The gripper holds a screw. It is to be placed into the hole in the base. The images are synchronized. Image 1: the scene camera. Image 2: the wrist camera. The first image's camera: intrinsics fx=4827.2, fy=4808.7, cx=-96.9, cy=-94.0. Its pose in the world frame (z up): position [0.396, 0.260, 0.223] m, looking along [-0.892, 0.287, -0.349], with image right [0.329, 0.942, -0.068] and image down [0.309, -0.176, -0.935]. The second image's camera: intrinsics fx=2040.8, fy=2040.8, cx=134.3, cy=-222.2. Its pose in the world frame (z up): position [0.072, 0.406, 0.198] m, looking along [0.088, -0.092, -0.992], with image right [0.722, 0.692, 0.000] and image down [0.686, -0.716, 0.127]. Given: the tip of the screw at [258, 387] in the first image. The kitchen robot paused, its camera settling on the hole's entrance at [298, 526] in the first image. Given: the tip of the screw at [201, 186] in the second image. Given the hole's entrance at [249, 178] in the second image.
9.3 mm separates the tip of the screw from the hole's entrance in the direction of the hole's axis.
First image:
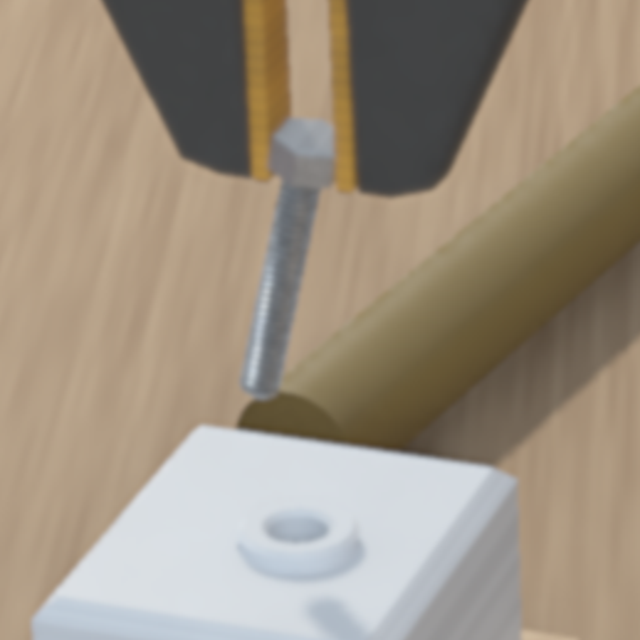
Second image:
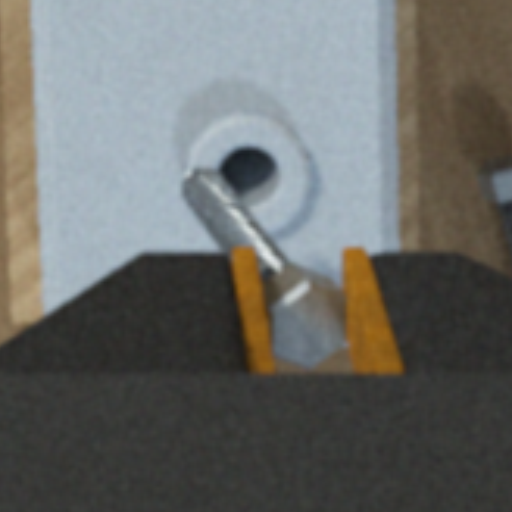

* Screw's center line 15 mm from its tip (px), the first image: [294, 214]
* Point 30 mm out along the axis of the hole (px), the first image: [280, 144]
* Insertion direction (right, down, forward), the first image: [0.07, 0.93, 0.35]
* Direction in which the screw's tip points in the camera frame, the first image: [-0.13, 0.86, 0.49]
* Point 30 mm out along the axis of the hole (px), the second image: [278, 350]
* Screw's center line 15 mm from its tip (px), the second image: [272, 278]
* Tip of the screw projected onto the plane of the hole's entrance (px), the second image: [196, 143]
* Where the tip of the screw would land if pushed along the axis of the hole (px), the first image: [264, 502]
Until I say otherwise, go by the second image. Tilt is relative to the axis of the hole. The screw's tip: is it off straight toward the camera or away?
Toward, by 4.8°.
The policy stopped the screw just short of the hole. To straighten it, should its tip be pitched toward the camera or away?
Its tip should be pitched away from the camera.
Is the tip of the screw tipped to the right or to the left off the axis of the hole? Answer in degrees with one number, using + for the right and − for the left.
-13.8
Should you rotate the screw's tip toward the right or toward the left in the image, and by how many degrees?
Toward the right, 13.8°
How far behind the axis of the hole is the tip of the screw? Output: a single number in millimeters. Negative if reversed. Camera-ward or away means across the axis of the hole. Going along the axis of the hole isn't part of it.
-3.0
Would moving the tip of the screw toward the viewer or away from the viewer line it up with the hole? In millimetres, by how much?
3.0 mm away
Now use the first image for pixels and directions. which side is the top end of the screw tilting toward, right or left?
right
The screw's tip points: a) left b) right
a
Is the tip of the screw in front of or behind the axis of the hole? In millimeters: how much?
3.8 mm behind
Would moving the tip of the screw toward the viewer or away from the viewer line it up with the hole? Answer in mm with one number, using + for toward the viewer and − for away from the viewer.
3.8
